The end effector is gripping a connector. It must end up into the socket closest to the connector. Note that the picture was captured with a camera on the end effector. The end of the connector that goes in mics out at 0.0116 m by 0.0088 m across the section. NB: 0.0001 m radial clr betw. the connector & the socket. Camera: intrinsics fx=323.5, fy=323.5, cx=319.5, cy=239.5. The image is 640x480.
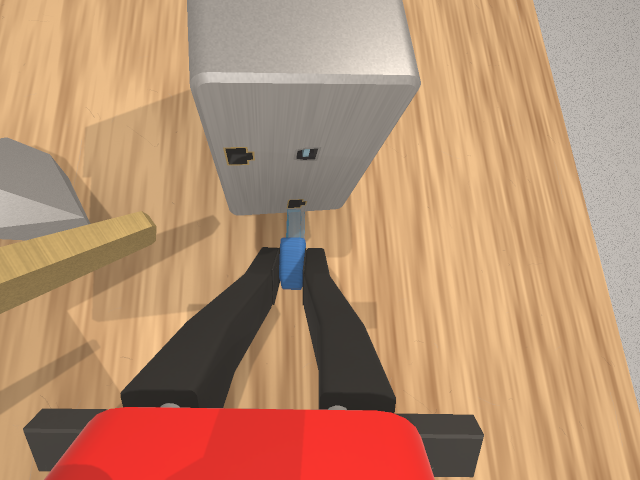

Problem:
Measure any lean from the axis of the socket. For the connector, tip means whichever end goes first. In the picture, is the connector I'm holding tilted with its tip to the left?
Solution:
No
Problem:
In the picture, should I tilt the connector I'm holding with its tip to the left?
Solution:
Yes
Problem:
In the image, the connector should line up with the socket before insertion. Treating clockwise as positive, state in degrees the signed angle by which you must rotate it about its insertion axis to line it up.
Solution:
+8.6°
